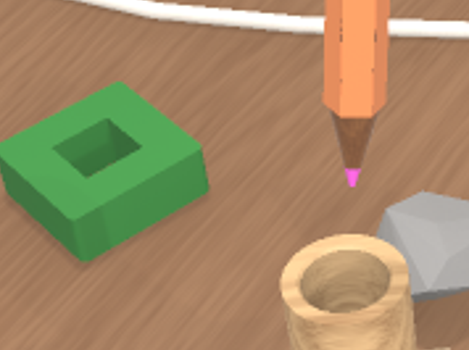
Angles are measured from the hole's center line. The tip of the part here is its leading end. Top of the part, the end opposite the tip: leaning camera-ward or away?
Away
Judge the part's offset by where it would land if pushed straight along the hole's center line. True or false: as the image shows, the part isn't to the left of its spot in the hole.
True
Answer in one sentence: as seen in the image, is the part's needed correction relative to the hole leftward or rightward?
Its needed correction is leftward.
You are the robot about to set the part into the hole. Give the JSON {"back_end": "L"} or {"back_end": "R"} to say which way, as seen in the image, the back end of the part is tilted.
{"back_end": "R"}
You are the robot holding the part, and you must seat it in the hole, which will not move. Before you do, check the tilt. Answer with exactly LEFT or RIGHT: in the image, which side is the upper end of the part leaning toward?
RIGHT
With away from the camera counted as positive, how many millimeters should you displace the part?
-5.4 mm
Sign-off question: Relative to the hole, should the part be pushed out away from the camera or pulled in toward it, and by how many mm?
In toward the camera, 5.4 mm
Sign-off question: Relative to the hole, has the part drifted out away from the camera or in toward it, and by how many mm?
Out away from the camera, 5.4 mm
